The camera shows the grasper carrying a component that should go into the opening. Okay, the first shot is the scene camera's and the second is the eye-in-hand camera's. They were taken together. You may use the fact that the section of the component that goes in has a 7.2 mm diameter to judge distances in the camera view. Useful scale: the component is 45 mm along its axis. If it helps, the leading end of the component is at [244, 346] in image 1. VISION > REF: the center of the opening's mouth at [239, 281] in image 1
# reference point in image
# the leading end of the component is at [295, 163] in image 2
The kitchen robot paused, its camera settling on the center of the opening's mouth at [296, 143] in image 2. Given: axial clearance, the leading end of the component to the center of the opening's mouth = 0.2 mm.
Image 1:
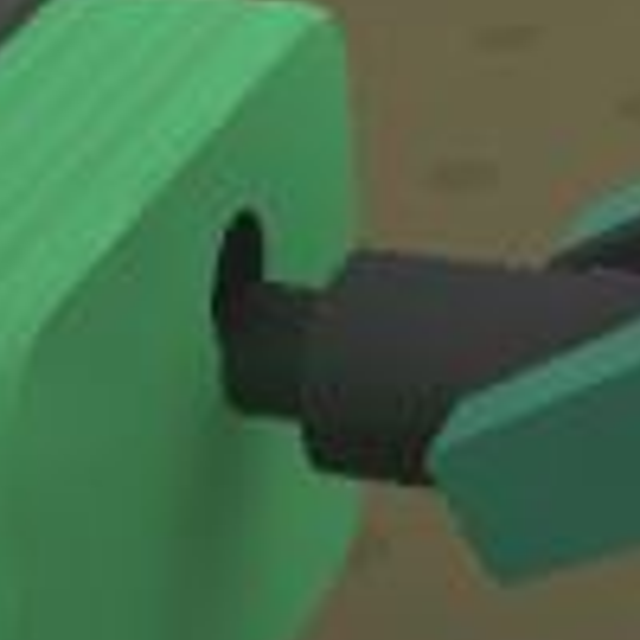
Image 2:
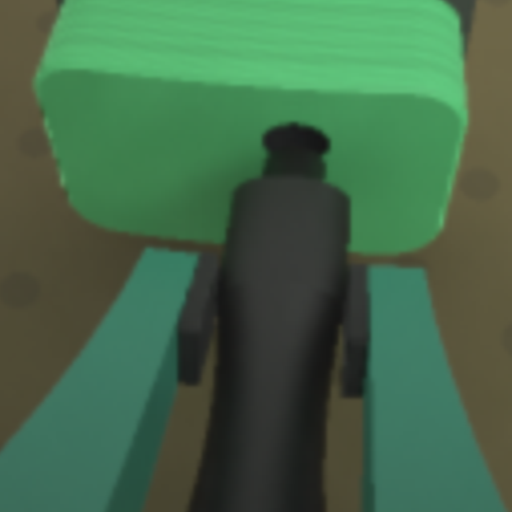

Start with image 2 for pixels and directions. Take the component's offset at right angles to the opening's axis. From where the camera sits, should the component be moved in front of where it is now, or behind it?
in front

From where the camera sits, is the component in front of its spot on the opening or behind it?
behind
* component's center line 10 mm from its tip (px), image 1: [418, 368]
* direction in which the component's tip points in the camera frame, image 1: [-0.95, -0.06, 0.32]
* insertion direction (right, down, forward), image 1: [-0.95, -0.06, 0.32]
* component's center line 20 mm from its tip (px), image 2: [279, 314]
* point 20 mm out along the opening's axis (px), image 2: [280, 297]
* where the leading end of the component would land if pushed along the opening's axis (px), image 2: [295, 162]
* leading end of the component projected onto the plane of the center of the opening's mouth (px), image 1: [242, 346]

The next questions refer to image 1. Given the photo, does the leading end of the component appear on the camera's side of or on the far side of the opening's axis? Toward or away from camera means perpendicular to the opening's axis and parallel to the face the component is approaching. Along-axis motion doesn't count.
far side

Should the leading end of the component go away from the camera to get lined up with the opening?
no
